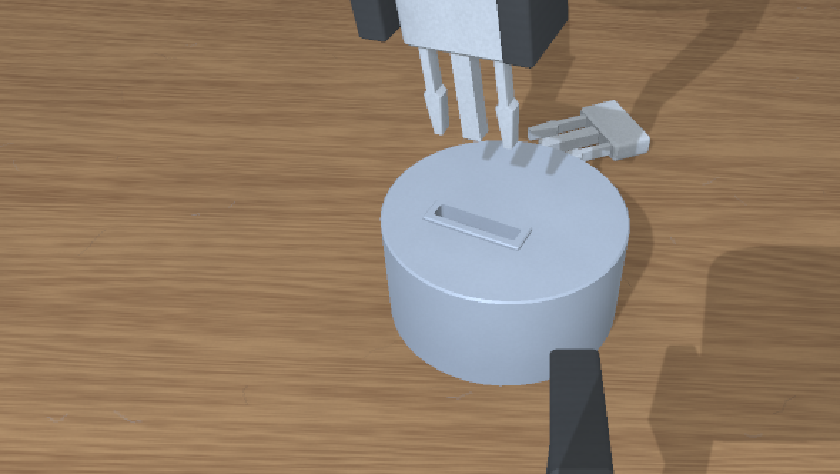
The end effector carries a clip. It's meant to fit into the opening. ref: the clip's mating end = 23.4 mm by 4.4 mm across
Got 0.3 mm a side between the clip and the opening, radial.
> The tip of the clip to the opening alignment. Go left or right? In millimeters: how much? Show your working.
Tip at [476, 136], opening at [477, 221]
Gap along the axis ≈ 26.9 mm
Pushed straight in, it lands at [476, 221]
Its miss has a component of 0.4 px left
Scale that way ≈ 3.73 px/mm
Offset = 0.4 / 3.73 = 0.1 mm
Final answer: Right, 0.1 mm

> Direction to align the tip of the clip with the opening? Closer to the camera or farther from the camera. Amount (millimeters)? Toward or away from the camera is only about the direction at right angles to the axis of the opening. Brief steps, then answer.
Tip at [476, 136], opening at [477, 221]
Gap along the axis ≈ 26.9 mm
Pushed straight in, it lands at [476, 221]
Its miss has a component of 0.4 px farther from the camera
Scale that way ≈ 2.45 px/mm
Offset = 0.4 / 2.45 = 0.2 mm
Final answer: Closer, 0.2 mm

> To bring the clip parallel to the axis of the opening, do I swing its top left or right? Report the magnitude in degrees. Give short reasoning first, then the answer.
Tip at [476, 136]
30 mm back along its center line: [459, 18]
If it were straight, that would be at [475, 17]
The difference has a component of 15.8 px left
At about 4.66 px/mm, that's 15.8 / 4.66 = 3.4 mm
Its top leans asin(3.4 / 30) = 7° that way, so its tip points right
Final answer: Right, 7°

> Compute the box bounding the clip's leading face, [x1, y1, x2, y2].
[433, 123, 519, 149]

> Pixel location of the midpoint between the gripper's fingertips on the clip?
[463, 29]

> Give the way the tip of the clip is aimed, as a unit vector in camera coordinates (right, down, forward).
[0.05, 0.63, 0.78]

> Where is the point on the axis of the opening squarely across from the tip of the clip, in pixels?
[476, 136]
